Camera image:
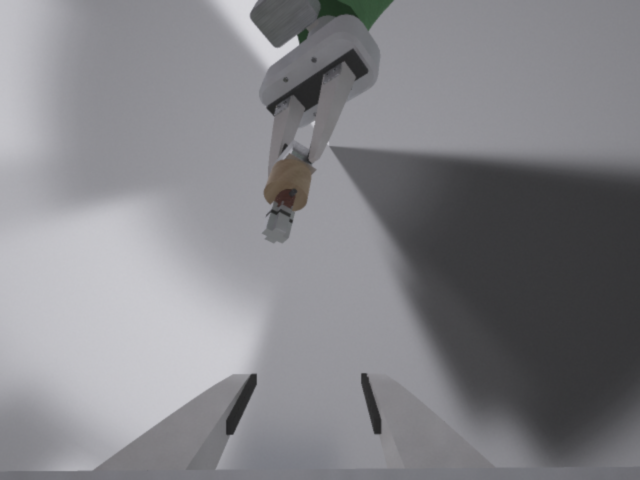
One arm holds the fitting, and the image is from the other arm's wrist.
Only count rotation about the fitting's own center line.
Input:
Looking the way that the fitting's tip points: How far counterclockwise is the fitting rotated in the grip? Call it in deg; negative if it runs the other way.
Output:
-18
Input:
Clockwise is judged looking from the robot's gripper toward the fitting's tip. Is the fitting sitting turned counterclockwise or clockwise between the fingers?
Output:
Clockwise
